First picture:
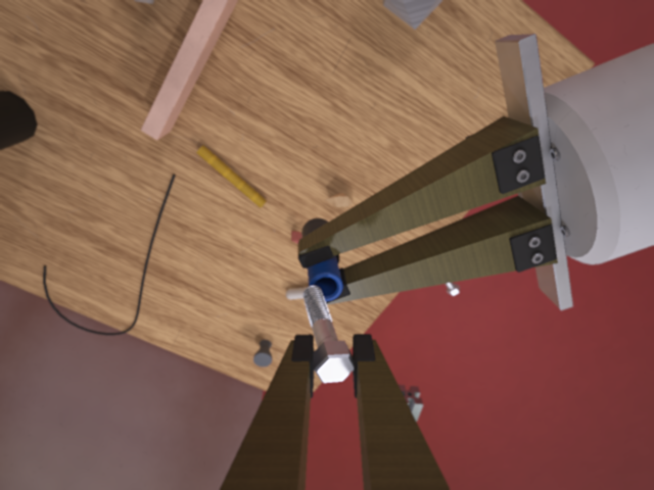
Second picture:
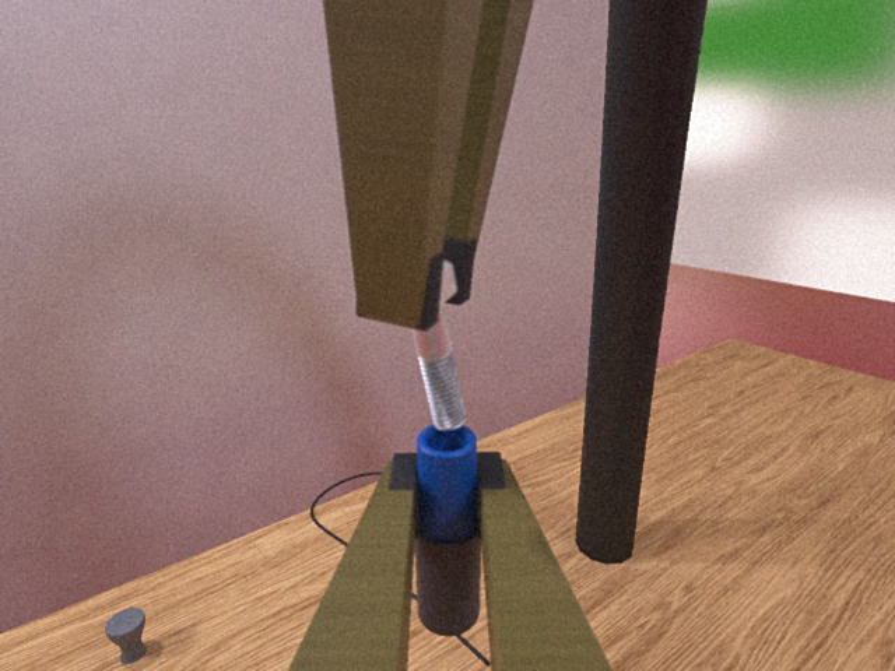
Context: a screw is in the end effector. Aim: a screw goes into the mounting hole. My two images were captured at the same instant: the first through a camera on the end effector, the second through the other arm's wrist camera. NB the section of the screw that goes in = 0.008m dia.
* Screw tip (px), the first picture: [312, 292]
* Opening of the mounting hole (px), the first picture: [325, 287]
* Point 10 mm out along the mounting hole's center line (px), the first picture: [328, 301]
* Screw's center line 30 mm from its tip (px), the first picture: [329, 347]
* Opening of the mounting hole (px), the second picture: [446, 437]
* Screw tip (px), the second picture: [449, 420]
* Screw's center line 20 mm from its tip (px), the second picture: [434, 349]
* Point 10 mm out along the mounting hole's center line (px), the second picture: [446, 399]
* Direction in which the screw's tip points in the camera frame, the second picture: [0.17, 0.86, 0.48]
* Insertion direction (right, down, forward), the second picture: [0.01, 0.92, 0.40]
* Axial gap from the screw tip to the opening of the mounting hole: 0.8 mm
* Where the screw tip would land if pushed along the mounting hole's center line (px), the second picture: [449, 423]
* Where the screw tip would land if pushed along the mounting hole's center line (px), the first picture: [311, 291]
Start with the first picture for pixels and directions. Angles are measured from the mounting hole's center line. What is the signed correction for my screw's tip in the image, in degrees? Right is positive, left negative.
8°
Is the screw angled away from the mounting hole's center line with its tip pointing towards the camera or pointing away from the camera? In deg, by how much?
Towards, 8°
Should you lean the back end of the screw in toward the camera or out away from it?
toward
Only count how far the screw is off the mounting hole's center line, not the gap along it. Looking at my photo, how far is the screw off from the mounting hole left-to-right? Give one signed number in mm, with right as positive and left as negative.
-5.8 mm
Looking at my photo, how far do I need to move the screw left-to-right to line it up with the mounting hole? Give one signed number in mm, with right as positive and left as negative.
+5.8 mm
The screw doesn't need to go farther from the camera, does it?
No, it doesn't.
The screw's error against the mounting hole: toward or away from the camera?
Away
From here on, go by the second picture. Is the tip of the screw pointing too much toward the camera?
No
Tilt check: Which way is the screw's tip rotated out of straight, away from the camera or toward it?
The tip is rotated 5° away from the camera.
